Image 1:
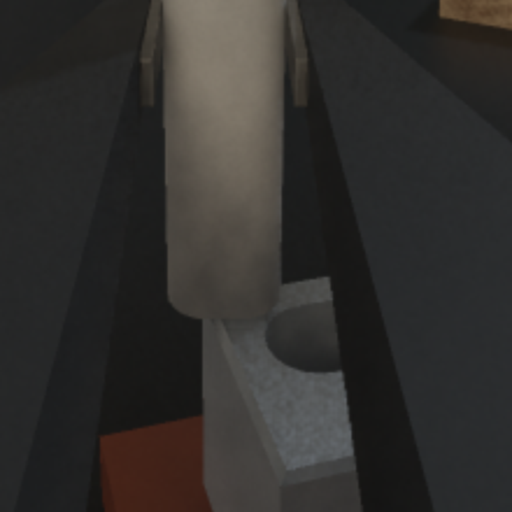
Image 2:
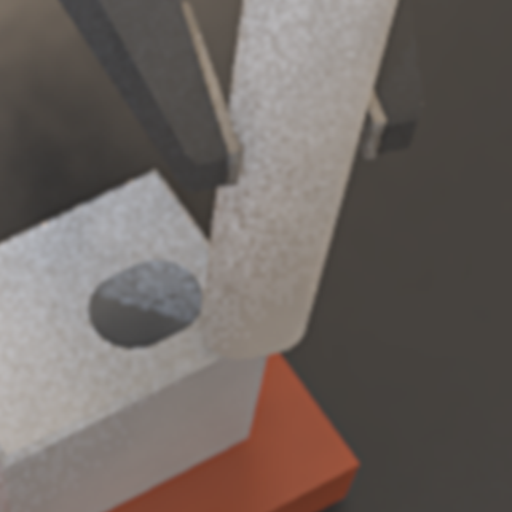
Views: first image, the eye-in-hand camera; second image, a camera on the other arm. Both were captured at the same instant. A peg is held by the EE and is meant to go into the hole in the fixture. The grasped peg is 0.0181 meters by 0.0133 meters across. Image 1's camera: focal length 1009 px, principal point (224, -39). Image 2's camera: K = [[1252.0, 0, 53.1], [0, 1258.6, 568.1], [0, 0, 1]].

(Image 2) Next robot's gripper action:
Roll the peg 16° counterclockwise, as seen from its rear end. Shift the peg 18.5 mm left and 1.9 mm away from the camera. Then guide it straight in.
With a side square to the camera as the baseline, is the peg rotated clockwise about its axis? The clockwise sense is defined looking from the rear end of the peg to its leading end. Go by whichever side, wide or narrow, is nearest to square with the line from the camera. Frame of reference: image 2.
no
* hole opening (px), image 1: (330, 334)
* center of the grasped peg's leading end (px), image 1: (223, 292)
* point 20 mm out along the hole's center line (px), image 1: (335, 221)
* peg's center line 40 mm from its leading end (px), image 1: (224, 65)
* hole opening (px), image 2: (145, 303)
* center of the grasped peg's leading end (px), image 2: (252, 322)
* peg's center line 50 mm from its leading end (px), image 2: (296, 111)
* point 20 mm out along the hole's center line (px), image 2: (150, 231)
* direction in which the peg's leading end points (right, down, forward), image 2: [0.03, 0.38, 0.93]
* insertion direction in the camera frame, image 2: [0.03, 0.38, 0.93]
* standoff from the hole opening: 1.2 mm
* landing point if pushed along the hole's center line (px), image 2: (251, 326)
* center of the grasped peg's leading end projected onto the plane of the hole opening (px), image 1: (223, 298)
